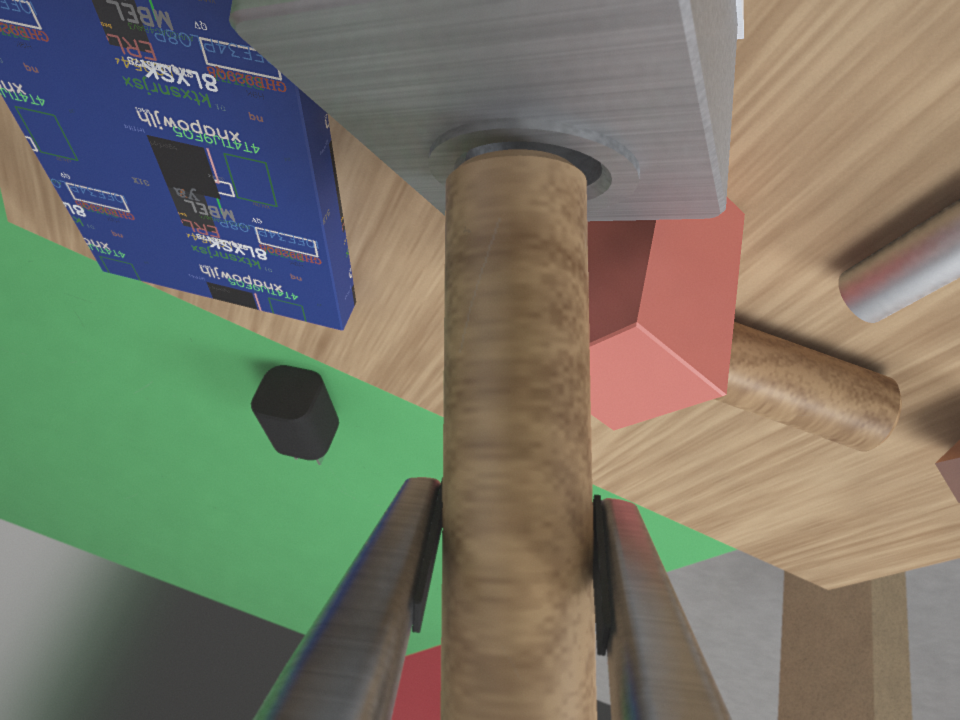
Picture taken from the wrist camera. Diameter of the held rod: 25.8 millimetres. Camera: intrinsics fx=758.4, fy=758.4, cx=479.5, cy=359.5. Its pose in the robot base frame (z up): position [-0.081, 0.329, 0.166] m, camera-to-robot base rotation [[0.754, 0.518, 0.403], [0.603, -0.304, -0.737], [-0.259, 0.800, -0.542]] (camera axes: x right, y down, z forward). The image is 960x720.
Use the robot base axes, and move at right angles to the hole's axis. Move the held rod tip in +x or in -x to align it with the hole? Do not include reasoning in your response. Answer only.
+x
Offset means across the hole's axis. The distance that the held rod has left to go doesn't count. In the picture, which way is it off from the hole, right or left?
left
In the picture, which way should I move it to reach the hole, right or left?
right
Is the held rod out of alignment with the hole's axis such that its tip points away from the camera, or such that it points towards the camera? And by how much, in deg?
0°
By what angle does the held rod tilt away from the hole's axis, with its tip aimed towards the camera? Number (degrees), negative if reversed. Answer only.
0
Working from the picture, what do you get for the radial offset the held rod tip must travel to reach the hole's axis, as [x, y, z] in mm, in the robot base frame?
[6.3, -3.9, -3.7]
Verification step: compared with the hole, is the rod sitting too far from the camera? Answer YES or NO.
NO
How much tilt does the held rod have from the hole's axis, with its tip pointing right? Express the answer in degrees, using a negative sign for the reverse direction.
-6
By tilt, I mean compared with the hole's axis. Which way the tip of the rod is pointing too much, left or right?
It points too much to the left.
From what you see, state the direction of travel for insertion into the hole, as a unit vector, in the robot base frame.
[-0.37, 0.26, -0.89]
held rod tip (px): x=515, y=174
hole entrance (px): x=532, y=176
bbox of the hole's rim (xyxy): [464, 146, 601, 201]
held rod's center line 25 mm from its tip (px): x=516, y=307
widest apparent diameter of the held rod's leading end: 118 px
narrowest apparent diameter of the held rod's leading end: 46 px
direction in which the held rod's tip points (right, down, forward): [0.00, -0.99, 0.15]
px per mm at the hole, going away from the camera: 2.0
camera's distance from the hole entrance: 15.2 cm
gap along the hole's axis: 3.0 mm
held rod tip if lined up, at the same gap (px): x=530, y=191
